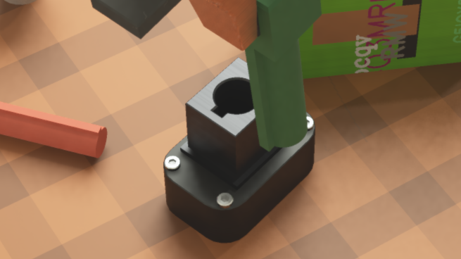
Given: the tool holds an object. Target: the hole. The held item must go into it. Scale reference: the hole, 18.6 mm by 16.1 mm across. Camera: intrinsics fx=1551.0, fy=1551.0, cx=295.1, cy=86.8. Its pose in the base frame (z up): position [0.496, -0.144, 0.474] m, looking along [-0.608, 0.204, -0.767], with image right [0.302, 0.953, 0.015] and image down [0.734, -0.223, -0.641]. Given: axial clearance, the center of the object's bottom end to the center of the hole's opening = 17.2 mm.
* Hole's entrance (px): [236, 95]
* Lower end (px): [284, 127]
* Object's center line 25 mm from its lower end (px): [278, 85]
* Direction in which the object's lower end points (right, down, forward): [0.06, 0.56, 0.82]
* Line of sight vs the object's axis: 33°
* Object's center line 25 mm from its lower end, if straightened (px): [285, 79]
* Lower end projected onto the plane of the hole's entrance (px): [283, 158]
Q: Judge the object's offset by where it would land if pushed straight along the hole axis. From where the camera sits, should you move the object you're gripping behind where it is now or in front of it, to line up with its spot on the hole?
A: Behind
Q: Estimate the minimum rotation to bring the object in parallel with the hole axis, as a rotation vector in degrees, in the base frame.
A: [-6, -4, 0]
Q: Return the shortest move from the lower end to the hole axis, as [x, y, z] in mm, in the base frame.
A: [-31.7, -7.6, 0.0]
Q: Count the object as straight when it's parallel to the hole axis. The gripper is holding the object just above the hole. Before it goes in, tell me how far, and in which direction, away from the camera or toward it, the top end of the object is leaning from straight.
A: 6 degrees, toward the camera
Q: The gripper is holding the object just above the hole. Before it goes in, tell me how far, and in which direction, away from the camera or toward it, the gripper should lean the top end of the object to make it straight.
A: 6 degrees, away from the camera
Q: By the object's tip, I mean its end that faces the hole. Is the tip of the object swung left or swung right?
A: It's swung right.
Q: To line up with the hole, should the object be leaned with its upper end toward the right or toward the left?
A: Its upper end should be leaned toward the right.
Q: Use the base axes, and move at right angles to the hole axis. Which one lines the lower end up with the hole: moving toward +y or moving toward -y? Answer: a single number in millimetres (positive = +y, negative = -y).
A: -7.6
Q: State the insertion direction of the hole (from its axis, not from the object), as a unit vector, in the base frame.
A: [0.00, 0.00, -1.00]
